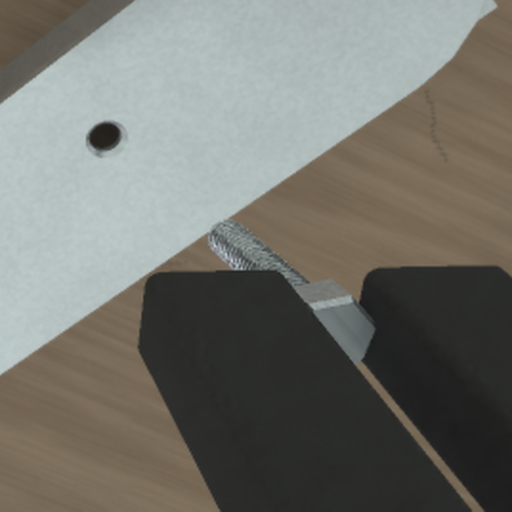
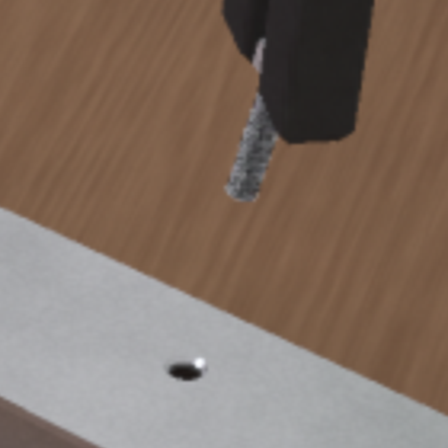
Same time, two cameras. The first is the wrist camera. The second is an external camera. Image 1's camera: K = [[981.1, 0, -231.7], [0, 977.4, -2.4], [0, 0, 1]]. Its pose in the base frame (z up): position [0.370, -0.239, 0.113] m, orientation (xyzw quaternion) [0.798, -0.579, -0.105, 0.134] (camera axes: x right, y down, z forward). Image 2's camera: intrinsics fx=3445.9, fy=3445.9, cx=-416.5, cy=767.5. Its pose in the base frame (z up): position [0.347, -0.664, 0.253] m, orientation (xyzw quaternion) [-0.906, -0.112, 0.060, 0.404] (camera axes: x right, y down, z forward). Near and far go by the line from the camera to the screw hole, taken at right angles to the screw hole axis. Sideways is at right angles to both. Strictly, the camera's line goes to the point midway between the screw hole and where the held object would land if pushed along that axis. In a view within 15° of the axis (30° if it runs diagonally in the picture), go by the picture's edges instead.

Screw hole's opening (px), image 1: (106, 139)
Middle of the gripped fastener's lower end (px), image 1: (226, 236)
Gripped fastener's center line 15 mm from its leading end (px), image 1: (303, 305)
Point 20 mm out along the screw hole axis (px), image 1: (162, 223)
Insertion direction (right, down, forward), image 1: [0.01, -0.34, 0.94]
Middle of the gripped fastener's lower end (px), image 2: (241, 193)
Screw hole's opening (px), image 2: (185, 367)
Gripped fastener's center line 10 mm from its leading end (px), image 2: (264, 122)
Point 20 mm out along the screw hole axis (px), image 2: (201, 233)
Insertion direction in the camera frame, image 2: [0.02, 0.74, 0.67]
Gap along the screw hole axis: 27.7 mm
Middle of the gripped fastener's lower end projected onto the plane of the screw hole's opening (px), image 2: (217, 381)
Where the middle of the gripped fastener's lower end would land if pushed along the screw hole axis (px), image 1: (135, 116)

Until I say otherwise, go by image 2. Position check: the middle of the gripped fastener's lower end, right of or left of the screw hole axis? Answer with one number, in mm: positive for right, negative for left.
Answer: 4.1

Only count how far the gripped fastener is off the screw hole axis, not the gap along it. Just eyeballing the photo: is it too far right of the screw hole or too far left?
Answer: It's too far right.

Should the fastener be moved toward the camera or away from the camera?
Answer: away from the camera

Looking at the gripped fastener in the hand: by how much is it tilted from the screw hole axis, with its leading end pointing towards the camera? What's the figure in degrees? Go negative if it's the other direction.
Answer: 2.3

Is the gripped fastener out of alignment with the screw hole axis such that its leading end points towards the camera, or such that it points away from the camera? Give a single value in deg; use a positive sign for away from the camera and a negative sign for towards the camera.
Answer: -2.3
